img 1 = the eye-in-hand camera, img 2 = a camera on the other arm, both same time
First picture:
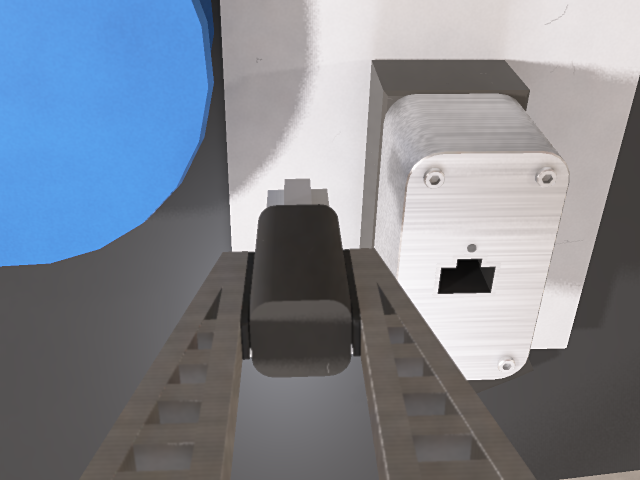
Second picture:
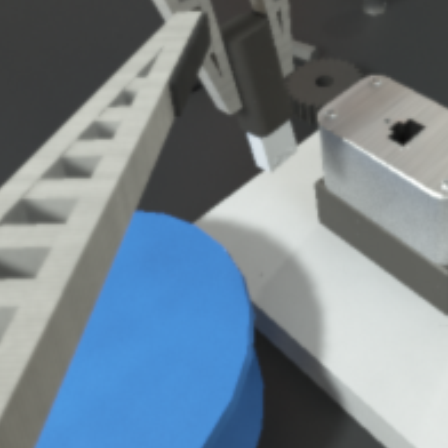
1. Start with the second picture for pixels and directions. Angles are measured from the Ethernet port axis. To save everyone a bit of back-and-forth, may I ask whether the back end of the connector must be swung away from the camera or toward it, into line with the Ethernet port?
Toward

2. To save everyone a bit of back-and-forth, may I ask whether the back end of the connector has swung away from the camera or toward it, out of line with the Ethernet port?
Away

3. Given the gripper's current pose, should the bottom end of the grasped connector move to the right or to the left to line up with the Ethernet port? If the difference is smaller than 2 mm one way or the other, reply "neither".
right

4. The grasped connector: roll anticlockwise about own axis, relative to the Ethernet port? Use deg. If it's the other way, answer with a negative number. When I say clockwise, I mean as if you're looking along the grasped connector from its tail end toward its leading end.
2

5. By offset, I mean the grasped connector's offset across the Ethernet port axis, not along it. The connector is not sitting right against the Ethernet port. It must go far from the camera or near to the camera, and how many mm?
Far from the camera, by 9.4 mm.

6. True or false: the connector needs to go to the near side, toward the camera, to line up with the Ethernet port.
False

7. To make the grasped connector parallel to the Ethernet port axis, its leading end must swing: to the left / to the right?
left

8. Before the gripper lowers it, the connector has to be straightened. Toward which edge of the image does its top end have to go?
Right
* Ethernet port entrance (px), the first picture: [466, 280]
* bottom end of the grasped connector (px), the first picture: [297, 204]
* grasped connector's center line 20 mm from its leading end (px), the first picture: [298, 248]
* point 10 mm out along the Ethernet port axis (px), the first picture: [477, 308]
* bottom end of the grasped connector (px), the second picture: [277, 158]
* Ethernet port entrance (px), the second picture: [406, 132]
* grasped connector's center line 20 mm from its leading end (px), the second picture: [263, 108]
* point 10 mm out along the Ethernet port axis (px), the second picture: [406, 109]
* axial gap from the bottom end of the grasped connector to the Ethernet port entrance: 3.0 mm
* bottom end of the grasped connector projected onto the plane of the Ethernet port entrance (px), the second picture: [279, 165]
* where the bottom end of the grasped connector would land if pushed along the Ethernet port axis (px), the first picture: [297, 197]

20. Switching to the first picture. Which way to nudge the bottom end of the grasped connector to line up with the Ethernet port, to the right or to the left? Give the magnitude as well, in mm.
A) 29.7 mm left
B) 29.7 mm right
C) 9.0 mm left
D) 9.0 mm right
B

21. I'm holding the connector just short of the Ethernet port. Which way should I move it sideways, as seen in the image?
Right.
